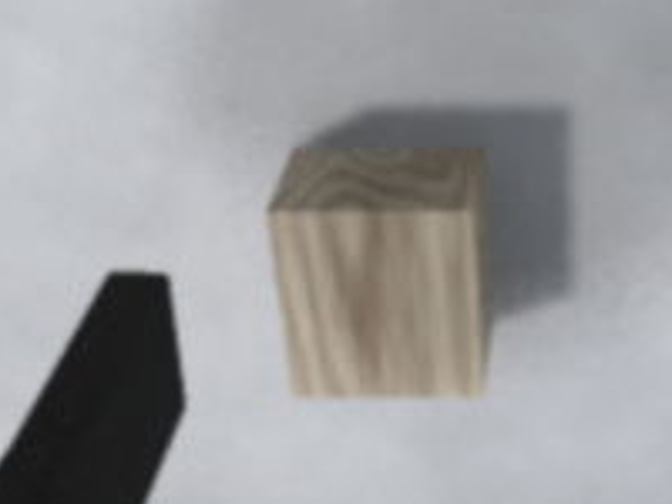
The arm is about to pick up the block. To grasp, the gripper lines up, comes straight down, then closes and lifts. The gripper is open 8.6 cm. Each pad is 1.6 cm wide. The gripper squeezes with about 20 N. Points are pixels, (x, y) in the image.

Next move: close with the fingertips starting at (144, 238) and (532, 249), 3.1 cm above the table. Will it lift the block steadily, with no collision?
No.
